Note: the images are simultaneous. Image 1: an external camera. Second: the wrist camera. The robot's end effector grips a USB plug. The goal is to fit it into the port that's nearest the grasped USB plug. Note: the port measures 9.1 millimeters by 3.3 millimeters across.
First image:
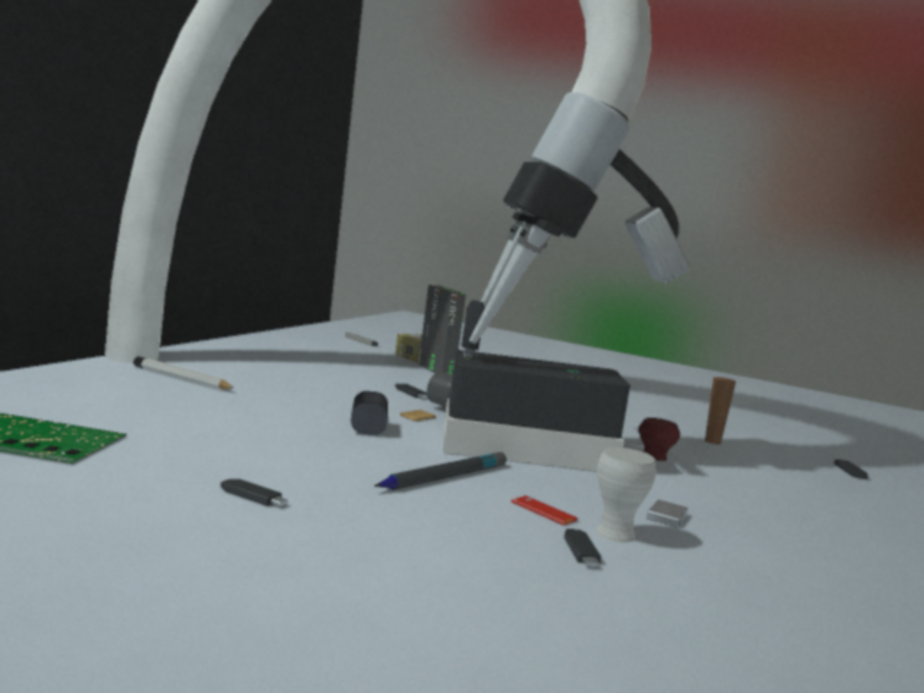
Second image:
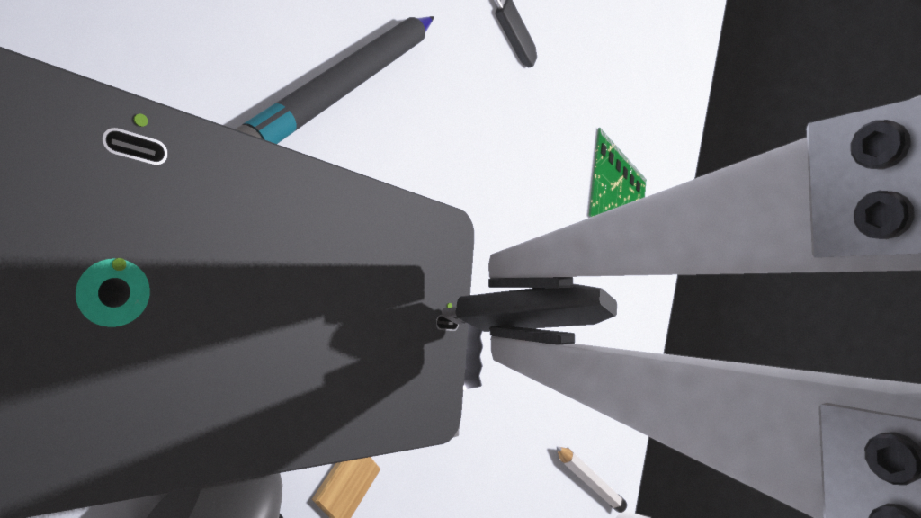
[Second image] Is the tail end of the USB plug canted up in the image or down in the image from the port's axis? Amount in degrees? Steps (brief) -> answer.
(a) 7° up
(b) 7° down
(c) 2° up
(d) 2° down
Leading end at [450, 316]
30 mm back along its center line: [548, 307]
If it were straight, that would be at [549, 322]
The difference has a component of 14.3 px up in the image
At about 4.22 px/mm, that's 14.3 / 4.22 = 3.4 mm
Its tail end leans asin(3.4 / 30) = 7° that way, so its leading end points down in the image
Final answer: a
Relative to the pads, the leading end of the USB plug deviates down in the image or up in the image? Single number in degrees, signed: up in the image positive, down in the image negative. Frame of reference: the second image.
-5
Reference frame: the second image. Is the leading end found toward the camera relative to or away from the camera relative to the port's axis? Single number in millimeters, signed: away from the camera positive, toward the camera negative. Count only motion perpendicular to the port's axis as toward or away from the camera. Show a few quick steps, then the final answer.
The second image: leading end at [450, 316], port at [447, 322]
The first image: leading end at [468, 356], port at [467, 357]
Let g be the gap along the axis, d the offset away from the second image's camera, and s the offset downward in the second image
s ≈ -1.8 mm
In the second image it looks 0.7 mm out along the axis: 0.78 g + 0.62 d = 0.7
In the first image it looks 0.7 mm across the axis (right is positive): -1.0 d - 0.07 s = 0.7
Solving: g = 1.4 mm, d = -0.6 mm
Final answer: -0.6
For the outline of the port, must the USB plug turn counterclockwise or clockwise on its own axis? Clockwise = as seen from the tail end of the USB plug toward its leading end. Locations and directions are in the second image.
counterclockwise
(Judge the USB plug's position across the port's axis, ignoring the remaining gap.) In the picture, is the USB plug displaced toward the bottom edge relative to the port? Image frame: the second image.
No
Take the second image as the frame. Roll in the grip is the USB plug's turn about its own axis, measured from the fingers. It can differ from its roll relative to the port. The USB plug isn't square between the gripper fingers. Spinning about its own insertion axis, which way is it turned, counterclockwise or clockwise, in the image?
clockwise
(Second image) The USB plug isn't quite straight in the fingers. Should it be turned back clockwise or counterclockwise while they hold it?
It should be turned back counterclockwise, 23 degrees.
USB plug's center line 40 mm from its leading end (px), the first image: [476, 307]
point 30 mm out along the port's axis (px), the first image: [472, 320]
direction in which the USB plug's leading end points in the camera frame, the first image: [-0.14, 0.95, 0.28]
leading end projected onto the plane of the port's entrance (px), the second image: [446, 316]
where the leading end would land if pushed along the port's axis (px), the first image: [468, 358]
